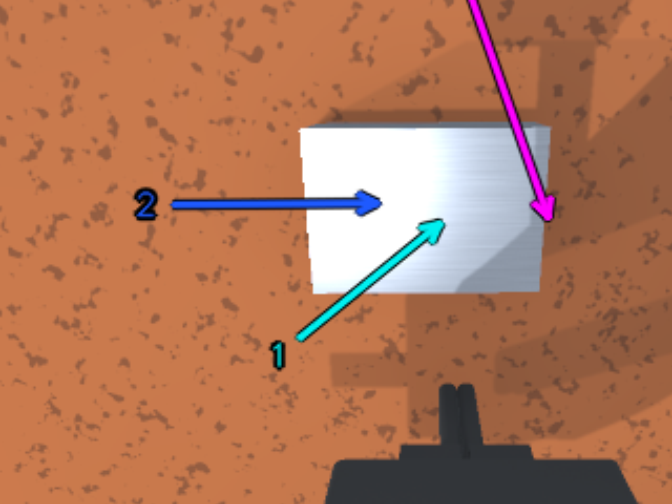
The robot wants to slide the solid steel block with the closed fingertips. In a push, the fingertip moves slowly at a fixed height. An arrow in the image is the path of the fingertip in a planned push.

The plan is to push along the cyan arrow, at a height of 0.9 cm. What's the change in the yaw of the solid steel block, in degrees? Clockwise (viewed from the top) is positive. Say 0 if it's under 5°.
0
